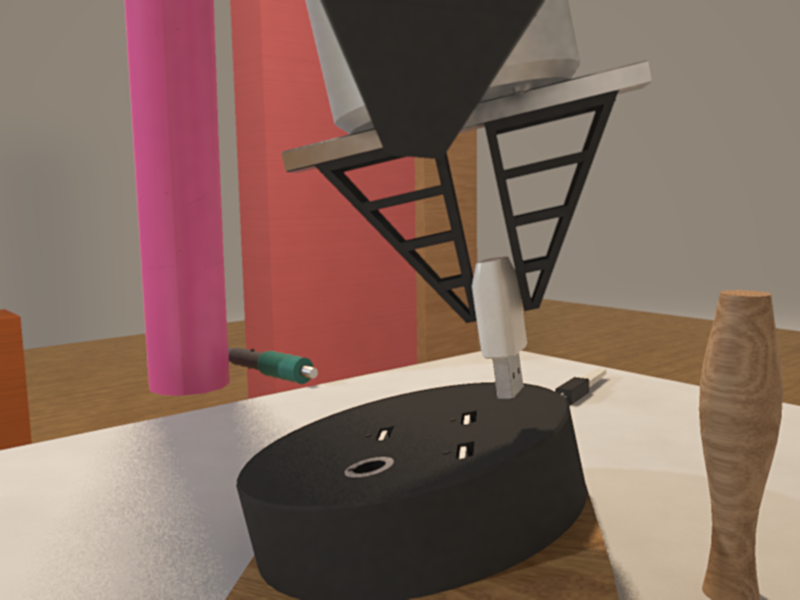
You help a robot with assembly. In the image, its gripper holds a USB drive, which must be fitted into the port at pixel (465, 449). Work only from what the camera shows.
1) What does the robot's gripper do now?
Tilt the USB drive's tail end 4 degrees left, pivoting on its tip. Twist it 17 degrees counterclockwise, as seen from its tail end. Move the USB drive 15.9 mm left and 7.0 mm closer to the camera. Then guide it straight in.
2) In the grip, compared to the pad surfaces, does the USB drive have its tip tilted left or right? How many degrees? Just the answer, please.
left, 4 degrees
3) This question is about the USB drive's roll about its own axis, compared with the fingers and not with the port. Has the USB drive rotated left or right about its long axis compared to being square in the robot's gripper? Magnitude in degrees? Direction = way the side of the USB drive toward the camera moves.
left, 17 degrees
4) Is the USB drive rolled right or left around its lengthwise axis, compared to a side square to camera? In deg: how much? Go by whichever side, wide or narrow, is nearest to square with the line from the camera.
left, 18 degrees
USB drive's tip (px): (511, 393)
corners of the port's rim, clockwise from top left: (457, 443), (474, 440), (473, 455), (455, 459)
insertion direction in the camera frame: [0.22, 0.97, 0.11]
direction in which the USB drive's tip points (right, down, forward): [0.15, 0.98, 0.12]
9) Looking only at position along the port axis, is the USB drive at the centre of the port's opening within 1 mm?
no
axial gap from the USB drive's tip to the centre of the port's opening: 11.1 mm
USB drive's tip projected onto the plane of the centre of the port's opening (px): (519, 430)
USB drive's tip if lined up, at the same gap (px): (456, 411)
